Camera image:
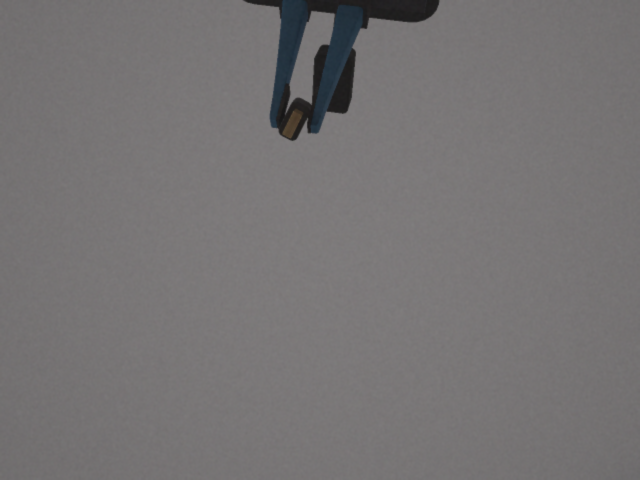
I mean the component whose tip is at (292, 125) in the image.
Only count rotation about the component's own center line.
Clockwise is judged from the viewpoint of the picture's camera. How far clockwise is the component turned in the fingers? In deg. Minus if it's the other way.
+21

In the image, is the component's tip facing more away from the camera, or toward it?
toward
